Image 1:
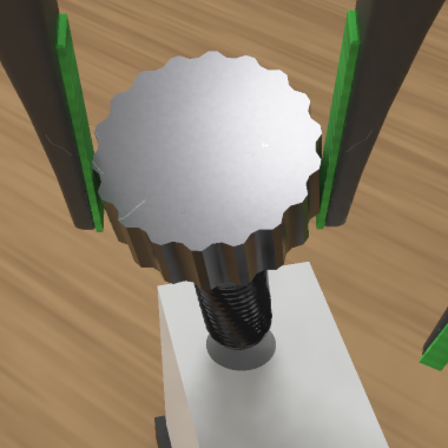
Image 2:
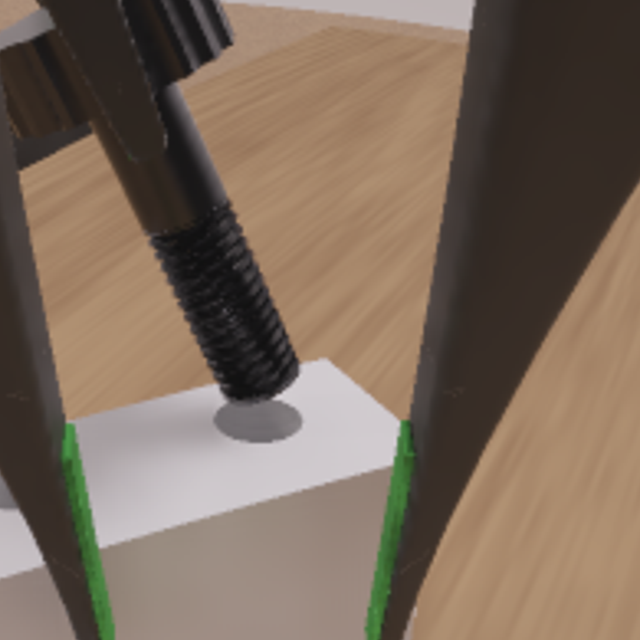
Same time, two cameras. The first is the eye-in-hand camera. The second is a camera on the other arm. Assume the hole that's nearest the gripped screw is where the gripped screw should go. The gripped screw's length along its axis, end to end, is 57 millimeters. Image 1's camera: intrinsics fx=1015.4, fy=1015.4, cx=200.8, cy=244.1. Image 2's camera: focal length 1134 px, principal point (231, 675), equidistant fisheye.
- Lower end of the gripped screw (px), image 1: (238, 319)
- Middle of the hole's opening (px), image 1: (241, 344)
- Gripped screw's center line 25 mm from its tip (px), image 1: (226, 257)
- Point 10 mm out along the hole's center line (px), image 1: (241, 304)
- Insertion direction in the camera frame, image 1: [0.02, 0.74, 0.67]
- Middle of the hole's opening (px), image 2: (258, 419)
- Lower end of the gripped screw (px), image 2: (262, 382)
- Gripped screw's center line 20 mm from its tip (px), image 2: (205, 257)
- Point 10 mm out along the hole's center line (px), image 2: (259, 356)
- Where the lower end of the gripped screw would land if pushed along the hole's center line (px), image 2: (261, 417)
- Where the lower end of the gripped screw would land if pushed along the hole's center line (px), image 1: (238, 341)

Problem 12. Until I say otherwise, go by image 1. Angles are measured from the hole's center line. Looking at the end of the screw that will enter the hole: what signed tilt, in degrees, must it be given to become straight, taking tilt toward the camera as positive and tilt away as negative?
22°

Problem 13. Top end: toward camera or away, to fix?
away

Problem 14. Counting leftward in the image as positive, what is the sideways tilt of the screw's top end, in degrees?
4°

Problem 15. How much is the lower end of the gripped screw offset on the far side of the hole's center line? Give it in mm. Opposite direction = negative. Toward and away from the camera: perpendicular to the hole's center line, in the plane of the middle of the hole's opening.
0.5

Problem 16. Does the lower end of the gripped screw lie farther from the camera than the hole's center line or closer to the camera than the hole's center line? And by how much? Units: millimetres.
0.5 mm farther
